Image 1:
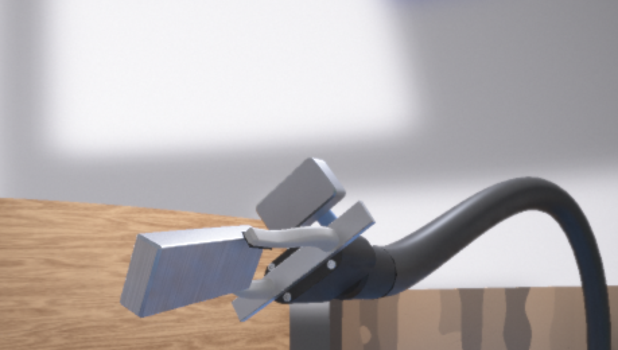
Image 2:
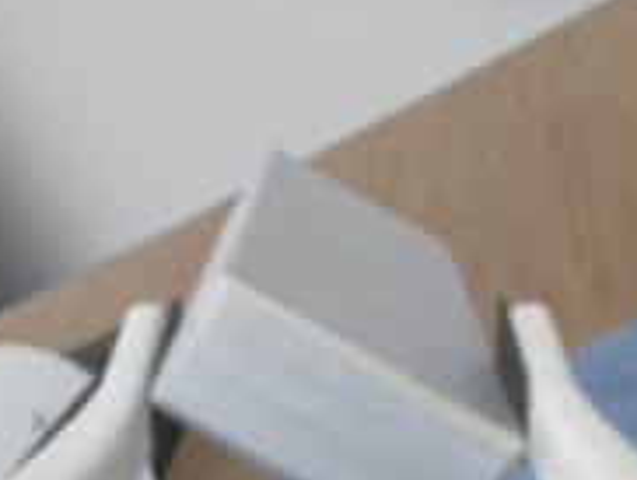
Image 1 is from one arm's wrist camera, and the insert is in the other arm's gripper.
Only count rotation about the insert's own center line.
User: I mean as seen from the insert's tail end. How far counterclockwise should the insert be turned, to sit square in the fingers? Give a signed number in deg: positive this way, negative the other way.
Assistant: 30
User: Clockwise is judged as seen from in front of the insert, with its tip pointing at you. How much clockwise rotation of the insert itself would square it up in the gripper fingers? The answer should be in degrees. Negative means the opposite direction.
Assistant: 30
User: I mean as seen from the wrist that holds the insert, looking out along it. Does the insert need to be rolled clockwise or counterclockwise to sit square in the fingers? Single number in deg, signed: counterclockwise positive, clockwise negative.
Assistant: 30
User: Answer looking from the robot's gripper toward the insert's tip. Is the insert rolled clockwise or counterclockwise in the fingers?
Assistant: Clockwise
